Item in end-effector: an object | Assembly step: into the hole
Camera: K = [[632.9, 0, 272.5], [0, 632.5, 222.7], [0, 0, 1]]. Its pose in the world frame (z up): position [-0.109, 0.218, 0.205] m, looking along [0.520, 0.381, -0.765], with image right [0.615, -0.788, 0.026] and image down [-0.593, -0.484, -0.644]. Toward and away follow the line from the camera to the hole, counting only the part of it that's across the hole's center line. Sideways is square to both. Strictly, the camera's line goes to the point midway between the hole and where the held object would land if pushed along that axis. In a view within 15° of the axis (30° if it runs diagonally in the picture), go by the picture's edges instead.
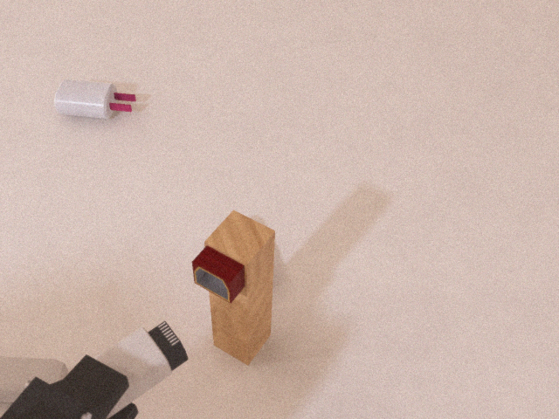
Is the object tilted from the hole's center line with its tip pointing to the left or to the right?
right
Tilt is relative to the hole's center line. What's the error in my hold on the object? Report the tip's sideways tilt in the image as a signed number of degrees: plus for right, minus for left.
16°
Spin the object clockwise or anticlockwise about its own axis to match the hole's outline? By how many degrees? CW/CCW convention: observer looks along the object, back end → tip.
0°
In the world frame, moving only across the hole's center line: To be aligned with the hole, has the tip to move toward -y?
no
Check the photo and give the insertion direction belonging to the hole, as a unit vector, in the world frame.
[1.00, 0.10, 0.00]
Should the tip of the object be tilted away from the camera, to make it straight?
Yes
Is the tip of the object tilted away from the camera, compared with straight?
No
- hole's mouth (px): (211, 282)
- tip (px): (175, 337)
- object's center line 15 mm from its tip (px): (146, 357)
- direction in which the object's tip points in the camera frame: [0.79, -0.51, 0.34]
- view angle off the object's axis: 83°
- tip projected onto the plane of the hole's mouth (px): (218, 286)
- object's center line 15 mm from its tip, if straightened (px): (153, 363)
